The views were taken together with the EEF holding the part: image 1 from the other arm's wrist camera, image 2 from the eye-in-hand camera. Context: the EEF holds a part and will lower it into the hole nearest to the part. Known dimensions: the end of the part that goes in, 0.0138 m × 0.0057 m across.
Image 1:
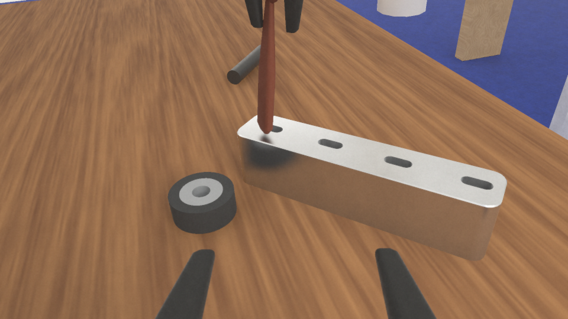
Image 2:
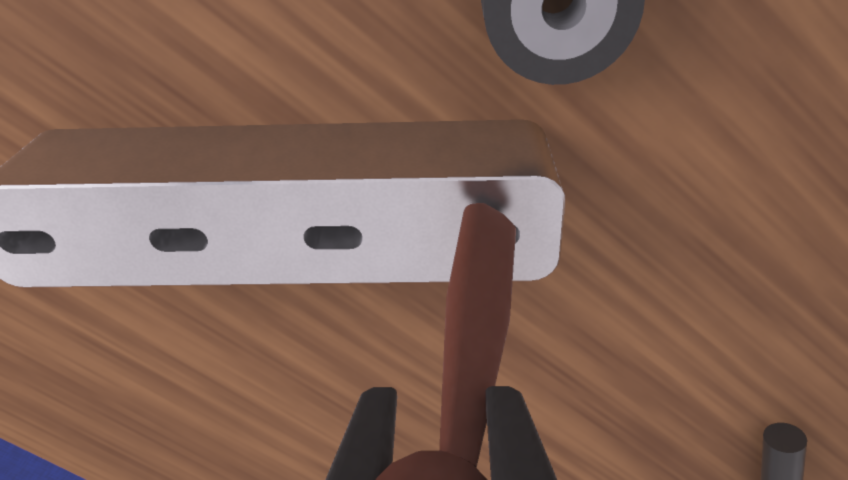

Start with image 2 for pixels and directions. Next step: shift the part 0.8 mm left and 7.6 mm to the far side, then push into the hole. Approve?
Not yet. Tilt the part's back end 7° right, pivoting on its leading end. Turn it 30° counterclockwise, as seen from its back end. Then make that move, and guide it straight in.
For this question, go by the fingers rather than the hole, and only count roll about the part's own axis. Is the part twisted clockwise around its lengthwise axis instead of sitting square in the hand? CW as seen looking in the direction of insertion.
yes
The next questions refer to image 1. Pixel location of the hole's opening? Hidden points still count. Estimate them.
[271, 128]
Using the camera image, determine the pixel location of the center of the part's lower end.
[264, 130]
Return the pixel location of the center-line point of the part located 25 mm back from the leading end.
[266, 93]
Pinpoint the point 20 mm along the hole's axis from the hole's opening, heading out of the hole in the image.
[269, 98]
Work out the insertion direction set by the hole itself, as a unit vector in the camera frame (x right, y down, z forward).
[0.04, 0.82, 0.57]
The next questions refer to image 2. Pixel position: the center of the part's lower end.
[490, 213]
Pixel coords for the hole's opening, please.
[490, 235]
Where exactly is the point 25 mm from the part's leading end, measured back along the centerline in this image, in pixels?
[483, 271]
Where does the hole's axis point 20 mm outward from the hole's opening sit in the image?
[495, 281]
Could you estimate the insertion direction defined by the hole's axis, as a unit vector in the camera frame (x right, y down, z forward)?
[0.02, -0.53, 0.85]
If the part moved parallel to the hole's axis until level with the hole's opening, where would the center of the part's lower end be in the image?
[490, 208]
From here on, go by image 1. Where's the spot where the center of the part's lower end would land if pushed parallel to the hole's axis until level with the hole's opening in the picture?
[264, 133]
